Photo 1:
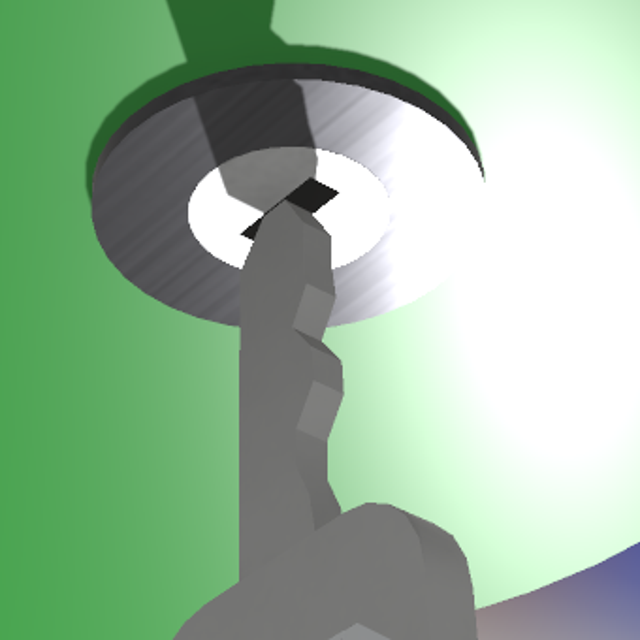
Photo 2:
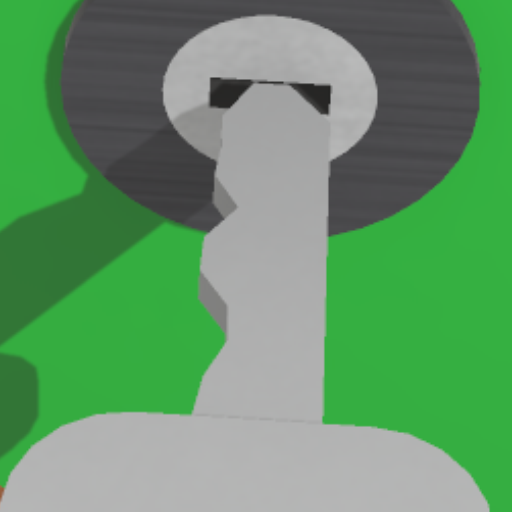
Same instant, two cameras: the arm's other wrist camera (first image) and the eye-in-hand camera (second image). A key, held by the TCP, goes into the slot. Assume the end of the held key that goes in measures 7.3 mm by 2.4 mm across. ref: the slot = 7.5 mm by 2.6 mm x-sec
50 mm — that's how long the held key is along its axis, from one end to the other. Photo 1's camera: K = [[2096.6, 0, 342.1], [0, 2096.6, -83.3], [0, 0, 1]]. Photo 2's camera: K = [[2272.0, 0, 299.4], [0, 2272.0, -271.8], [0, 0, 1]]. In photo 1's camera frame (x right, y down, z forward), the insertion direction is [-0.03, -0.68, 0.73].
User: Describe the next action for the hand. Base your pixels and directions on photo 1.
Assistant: It's lined up and straight, so guide it straight in.
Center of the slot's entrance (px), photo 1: (289, 212)
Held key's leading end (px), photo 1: (288, 215)
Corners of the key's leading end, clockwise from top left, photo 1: (263, 216), (284, 199), (312, 213), (291, 230)
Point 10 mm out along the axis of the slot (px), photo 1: (291, 339)
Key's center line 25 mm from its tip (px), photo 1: (294, 561)
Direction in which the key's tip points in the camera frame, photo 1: [-0.03, -0.68, 0.73]
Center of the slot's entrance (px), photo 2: (269, 95)
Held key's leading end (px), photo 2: (271, 98)
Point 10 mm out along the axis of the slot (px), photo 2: (263, 217)
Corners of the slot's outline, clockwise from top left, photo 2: (210, 76), (331, 84), (328, 114), (208, 107)
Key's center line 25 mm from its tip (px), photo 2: (252, 432)
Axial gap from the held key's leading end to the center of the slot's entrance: 0.2 mm
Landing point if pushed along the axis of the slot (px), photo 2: (271, 96)
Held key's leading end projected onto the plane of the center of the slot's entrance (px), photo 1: (288, 213)
